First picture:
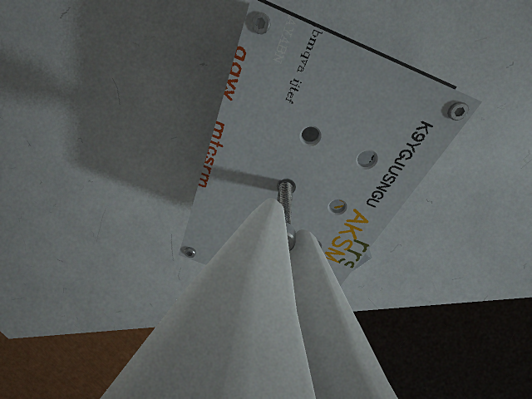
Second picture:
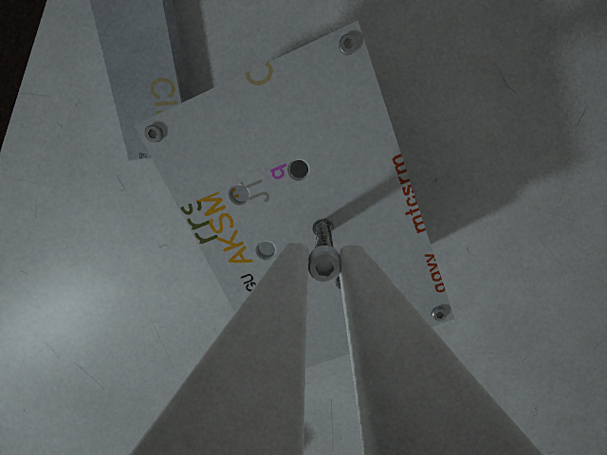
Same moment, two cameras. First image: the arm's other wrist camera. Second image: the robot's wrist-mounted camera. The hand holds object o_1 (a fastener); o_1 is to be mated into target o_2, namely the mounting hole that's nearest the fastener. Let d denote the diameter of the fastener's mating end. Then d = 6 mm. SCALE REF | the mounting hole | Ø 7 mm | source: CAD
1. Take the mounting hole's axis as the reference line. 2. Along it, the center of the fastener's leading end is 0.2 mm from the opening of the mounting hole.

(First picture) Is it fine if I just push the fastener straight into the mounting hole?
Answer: Yes. It's lined up and straight, so push it straight in.
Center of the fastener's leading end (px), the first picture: (285,187)
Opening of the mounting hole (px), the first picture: (286,186)
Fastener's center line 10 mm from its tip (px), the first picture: (284,199)
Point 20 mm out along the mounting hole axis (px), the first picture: (282,211)
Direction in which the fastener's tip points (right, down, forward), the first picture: [0.10, -0.50, 0.86]
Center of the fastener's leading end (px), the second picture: (323,227)
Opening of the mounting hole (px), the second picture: (323,228)
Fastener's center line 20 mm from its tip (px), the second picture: (323,246)
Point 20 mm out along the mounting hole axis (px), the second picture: (325,246)
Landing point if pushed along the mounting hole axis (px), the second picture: (323,227)
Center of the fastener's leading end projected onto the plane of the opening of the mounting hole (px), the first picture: (285,187)
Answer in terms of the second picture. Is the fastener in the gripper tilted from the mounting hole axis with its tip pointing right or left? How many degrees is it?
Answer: 1 deg right
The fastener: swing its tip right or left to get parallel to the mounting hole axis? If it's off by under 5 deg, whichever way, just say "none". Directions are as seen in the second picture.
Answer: none
